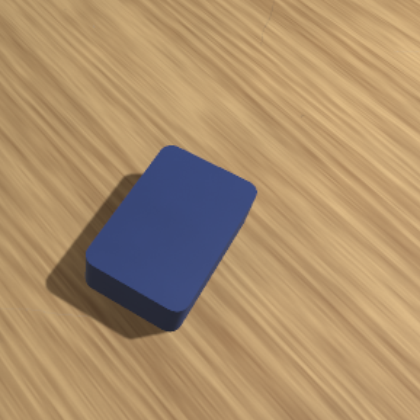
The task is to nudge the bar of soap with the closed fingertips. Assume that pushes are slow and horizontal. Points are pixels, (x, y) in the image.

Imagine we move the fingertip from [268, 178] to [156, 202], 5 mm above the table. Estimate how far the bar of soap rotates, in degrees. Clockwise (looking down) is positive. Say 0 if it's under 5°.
-28
